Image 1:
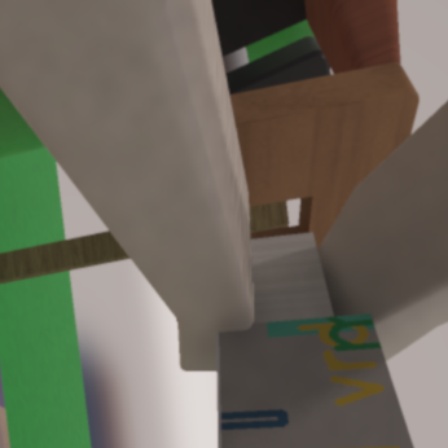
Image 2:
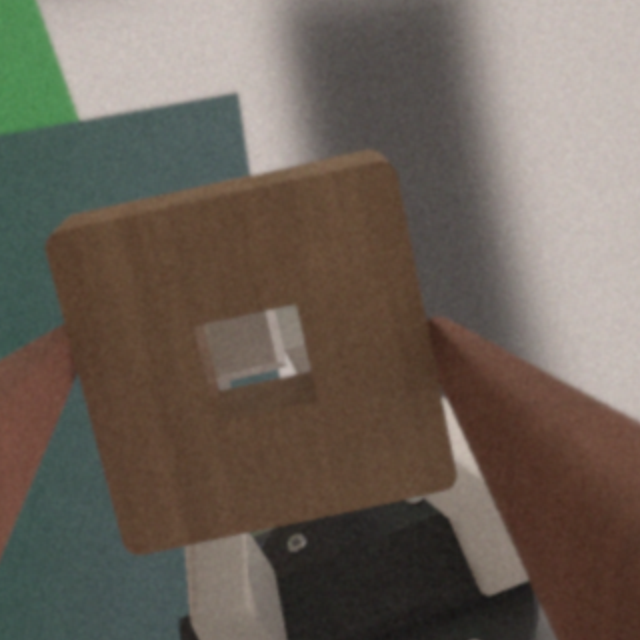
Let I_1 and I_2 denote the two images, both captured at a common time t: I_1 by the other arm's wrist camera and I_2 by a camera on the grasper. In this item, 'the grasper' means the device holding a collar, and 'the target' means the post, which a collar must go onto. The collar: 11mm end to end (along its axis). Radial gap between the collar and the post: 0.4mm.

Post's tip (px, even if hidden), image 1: (271, 266)
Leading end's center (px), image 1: (275, 232)
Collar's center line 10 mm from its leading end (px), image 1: (269, 205)
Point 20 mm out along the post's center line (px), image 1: (264, 217)
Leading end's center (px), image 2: (255, 336)
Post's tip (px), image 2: (242, 340)
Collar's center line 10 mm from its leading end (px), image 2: (255, 361)
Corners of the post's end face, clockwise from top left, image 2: (206, 318), (263, 304), (277, 361), (220, 375)
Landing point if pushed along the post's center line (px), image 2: (250, 314)
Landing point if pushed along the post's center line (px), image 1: (283, 283)

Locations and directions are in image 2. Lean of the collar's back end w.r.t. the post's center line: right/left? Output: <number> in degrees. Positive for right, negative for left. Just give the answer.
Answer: -2

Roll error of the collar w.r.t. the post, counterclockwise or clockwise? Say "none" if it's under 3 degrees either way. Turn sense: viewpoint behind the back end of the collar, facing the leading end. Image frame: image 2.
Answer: none

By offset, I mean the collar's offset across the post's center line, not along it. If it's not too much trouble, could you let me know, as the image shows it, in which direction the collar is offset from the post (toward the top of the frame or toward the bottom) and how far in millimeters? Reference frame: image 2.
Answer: Toward the top of the frame, 4.5 mm

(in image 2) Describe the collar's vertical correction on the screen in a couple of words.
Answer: Move it down

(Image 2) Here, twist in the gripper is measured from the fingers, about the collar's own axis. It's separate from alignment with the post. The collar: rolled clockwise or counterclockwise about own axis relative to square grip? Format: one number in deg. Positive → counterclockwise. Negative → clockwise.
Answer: 12

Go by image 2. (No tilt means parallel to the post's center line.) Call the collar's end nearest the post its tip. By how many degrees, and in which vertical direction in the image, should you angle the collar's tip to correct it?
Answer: 9° down

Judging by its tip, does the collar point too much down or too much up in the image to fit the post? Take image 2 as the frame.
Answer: up

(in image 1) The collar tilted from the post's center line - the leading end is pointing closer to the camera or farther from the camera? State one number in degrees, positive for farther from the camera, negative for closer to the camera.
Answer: 9

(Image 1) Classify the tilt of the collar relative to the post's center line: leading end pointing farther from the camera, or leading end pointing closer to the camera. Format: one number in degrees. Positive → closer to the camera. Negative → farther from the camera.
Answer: -9
